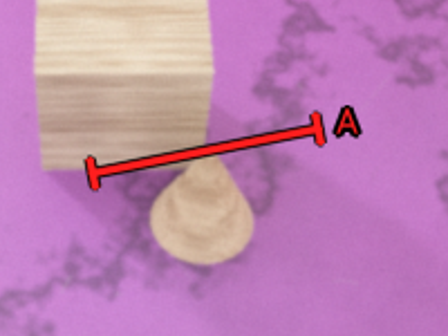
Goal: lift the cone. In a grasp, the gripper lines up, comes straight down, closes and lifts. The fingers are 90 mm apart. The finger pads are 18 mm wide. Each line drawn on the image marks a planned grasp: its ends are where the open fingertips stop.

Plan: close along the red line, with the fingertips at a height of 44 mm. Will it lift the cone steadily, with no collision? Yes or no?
Yes
